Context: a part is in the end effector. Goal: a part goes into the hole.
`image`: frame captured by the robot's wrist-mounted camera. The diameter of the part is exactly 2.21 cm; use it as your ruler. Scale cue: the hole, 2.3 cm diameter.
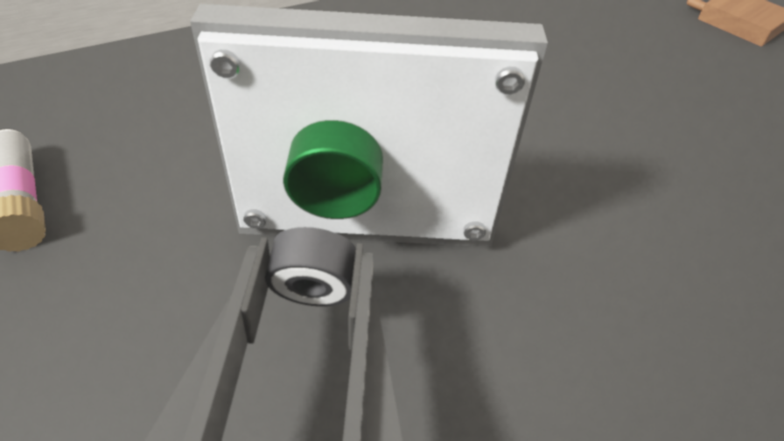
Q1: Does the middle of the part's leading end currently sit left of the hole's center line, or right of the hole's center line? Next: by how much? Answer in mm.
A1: Left, 1.6 mm
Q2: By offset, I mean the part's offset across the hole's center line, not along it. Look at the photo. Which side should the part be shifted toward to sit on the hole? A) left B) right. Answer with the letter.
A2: B
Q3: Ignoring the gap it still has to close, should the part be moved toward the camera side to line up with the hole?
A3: Yes
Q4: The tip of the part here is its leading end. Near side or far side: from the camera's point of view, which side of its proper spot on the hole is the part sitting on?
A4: Far side
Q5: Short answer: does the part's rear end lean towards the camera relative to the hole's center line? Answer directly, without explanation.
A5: No
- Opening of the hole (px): (332, 187)
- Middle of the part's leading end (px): (316, 250)
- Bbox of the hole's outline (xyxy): [287, 153, 376, 217]
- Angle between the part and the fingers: 13.7°
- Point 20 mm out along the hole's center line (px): (323, 247)
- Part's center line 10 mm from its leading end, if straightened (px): (311, 282)
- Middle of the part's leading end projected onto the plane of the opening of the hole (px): (321, 217)
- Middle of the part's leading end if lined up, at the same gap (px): (327, 220)
